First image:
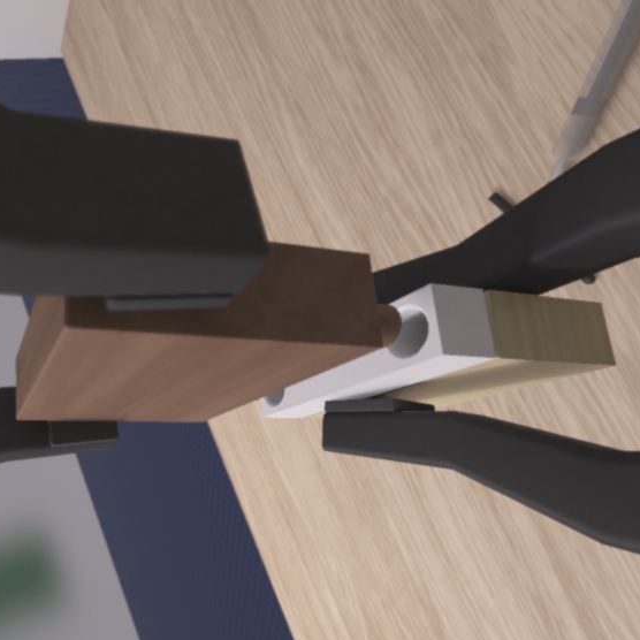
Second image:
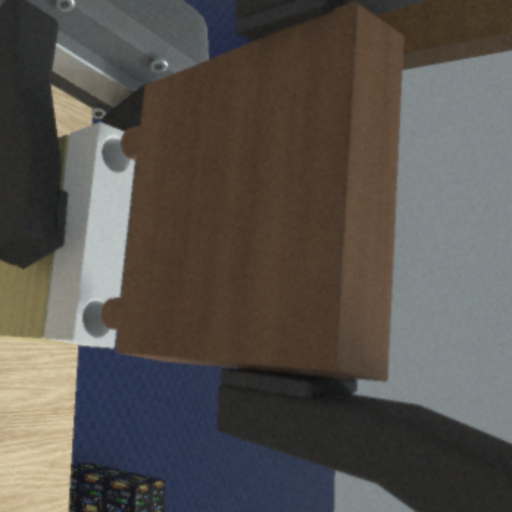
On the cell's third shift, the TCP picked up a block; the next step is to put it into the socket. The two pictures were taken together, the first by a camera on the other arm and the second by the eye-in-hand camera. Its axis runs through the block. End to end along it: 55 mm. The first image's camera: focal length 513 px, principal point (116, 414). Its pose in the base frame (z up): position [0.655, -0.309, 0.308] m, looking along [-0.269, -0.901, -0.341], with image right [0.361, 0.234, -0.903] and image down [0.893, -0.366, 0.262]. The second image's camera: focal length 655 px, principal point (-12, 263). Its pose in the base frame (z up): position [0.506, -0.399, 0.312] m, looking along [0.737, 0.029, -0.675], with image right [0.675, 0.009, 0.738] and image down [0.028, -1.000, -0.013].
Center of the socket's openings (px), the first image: (328, 364)
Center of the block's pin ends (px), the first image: (311, 361)
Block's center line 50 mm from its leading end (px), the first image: (60, 348)
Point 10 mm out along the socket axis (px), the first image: (285, 362)
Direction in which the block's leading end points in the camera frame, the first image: [0.96, 0.01, 0.29]
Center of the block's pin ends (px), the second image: (121, 227)
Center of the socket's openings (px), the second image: (106, 234)
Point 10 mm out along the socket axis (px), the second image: (138, 229)
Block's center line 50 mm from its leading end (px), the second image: (342, 194)
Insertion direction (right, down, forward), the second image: [-0.52, 0.06, 0.85]
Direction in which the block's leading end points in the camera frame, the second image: [-0.52, 0.06, 0.85]
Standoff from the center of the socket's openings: 4.8 mm
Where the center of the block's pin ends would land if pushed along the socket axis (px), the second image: (106, 230)
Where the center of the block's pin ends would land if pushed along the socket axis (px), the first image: (331, 362)

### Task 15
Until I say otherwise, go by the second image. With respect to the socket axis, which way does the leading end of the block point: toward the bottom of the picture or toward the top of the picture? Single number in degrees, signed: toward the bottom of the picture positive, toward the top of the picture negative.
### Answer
0

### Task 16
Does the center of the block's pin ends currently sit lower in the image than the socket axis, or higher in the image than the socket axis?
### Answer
Higher

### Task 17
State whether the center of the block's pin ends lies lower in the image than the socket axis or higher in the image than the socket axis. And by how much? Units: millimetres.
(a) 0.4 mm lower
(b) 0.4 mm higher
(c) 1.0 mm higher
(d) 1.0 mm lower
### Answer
c

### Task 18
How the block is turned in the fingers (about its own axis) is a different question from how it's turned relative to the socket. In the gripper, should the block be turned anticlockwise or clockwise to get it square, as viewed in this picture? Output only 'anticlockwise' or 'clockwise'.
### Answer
anticlockwise

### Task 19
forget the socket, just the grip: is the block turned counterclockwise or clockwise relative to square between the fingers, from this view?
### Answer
clockwise
